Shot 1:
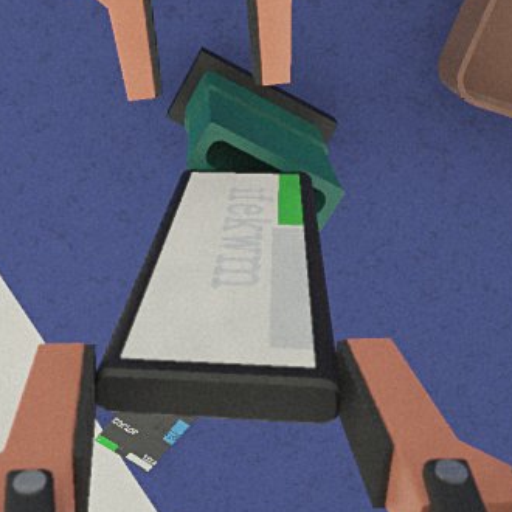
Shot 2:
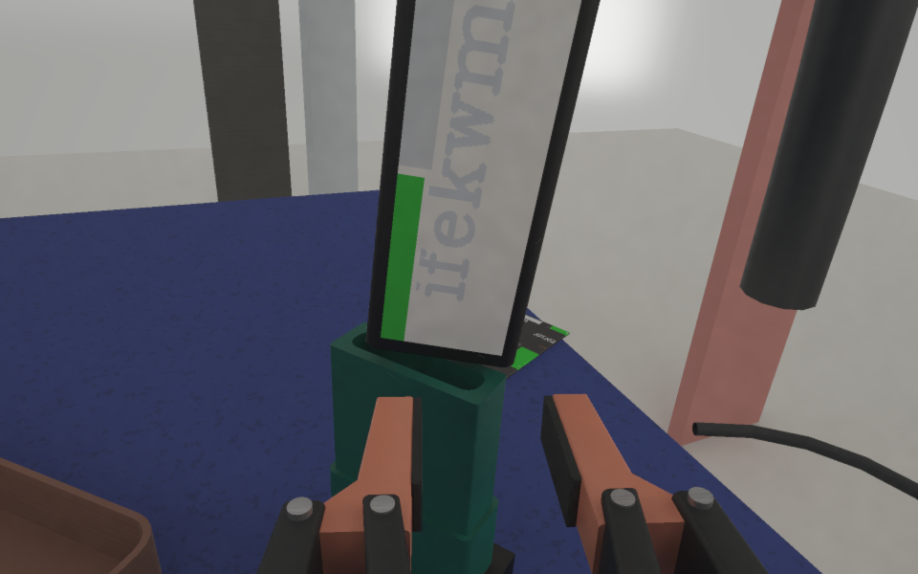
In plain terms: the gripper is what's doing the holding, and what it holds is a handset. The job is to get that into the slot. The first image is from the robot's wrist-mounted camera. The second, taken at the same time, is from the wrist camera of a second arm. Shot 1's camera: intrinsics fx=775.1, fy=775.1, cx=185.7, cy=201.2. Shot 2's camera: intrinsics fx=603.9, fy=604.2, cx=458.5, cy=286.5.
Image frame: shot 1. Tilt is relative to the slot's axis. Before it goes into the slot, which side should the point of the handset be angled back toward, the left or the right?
It should be angled back toward the left.
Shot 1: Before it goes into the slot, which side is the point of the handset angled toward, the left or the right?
It's angled toward the right.
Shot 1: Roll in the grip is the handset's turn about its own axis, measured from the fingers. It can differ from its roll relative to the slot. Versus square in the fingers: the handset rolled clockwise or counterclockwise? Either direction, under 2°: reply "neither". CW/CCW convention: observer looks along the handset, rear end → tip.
neither
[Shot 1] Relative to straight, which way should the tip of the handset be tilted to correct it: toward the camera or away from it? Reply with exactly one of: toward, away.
toward
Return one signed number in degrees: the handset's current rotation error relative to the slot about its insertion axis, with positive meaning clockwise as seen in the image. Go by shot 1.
-29
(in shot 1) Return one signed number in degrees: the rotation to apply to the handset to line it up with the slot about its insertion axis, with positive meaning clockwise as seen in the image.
29
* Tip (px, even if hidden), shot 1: [245, 182]
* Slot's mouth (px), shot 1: [266, 178]
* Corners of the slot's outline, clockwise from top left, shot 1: [215, 136], [330, 195], [315, 219], [201, 161]
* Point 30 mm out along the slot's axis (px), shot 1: [273, 209]
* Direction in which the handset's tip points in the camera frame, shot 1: [0.11, -0.31, 0.94]
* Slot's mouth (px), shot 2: [415, 359]
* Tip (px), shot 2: [440, 351]
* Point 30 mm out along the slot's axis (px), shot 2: [418, 271]
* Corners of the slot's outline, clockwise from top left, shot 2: [346, 342], [367, 329], [489, 376], [472, 393]
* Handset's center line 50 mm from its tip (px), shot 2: [465, 199]
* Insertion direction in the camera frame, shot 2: [-0.06, 0.90, 0.44]
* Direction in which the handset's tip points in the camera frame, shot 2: [-0.15, 0.86, 0.48]
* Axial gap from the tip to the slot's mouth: 0.34 cm
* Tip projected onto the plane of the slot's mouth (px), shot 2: [439, 360]
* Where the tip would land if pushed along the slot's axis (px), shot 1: [245, 179]
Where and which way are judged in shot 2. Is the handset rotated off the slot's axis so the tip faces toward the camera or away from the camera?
Away
